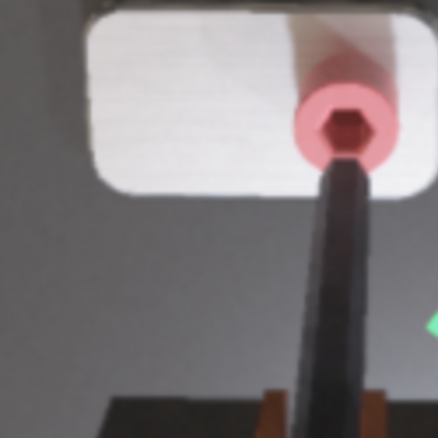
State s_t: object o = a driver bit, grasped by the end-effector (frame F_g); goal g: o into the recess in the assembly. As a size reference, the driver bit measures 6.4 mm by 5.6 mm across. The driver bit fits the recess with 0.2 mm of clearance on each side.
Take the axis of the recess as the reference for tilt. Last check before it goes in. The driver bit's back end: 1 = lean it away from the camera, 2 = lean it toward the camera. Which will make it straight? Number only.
2

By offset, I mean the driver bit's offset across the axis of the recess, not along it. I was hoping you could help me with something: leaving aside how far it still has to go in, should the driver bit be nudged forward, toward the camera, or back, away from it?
forward
